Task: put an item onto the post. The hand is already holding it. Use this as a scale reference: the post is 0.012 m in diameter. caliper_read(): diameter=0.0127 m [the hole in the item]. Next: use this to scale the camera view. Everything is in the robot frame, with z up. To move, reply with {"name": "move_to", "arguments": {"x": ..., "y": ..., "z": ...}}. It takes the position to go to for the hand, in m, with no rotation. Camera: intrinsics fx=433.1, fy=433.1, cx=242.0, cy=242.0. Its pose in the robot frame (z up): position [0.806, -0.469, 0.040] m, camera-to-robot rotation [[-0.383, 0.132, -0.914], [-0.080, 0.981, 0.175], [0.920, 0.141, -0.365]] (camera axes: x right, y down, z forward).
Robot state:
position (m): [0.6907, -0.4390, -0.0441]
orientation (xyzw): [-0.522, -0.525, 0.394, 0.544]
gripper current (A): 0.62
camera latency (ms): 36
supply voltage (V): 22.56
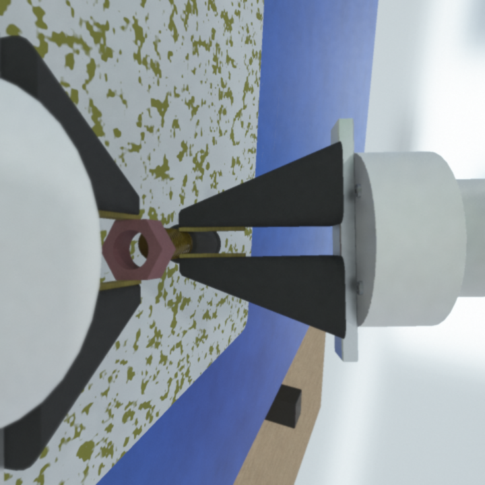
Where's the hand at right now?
[0.6907, -0.4390, -0.0441]
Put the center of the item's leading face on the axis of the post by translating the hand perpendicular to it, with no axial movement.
{"name": "move_to", "arguments": {"x": 0.6904, "y": -0.4410, "z": -0.0444}}
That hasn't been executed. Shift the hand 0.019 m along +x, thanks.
{"name": "move_to", "arguments": {"x": 0.7097, "y": -0.4390, "z": -0.0441}}
